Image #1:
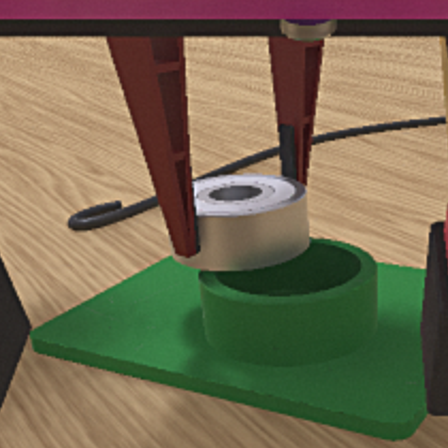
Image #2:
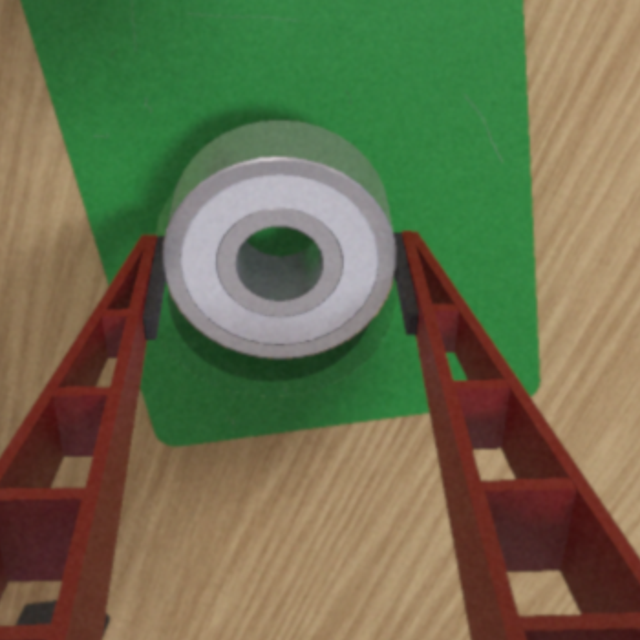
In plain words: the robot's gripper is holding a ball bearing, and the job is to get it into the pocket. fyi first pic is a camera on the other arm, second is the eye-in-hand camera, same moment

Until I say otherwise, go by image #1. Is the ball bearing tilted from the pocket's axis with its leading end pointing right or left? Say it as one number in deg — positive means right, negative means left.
1
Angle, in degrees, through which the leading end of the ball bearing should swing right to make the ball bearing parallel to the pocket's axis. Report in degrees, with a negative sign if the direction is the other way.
-1
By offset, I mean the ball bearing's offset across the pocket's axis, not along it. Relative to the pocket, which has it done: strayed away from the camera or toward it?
away
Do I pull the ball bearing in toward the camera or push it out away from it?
Pull it in toward the camera, 12.5 mm.
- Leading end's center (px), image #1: (241, 244)
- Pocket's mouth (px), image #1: (288, 266)
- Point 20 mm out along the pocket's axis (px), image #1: (283, 187)
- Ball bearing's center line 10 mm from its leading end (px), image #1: (237, 207)
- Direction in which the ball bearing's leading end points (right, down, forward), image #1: [0.04, 0.88, 0.47]
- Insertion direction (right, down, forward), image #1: [0.02, 0.89, 0.46]
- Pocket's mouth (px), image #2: (271, 299)
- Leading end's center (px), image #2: (280, 221)
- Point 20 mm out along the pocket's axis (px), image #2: (271, 370)
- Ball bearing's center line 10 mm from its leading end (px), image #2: (279, 251)
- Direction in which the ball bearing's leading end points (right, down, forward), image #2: [0.00, -0.51, 0.86]
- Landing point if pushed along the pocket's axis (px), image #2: (280, 215)
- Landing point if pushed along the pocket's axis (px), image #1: (241, 251)
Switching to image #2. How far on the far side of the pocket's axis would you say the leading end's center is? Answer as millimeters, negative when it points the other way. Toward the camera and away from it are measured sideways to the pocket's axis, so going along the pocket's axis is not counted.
-16.8
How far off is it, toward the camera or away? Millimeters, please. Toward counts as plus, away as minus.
+16.8 mm
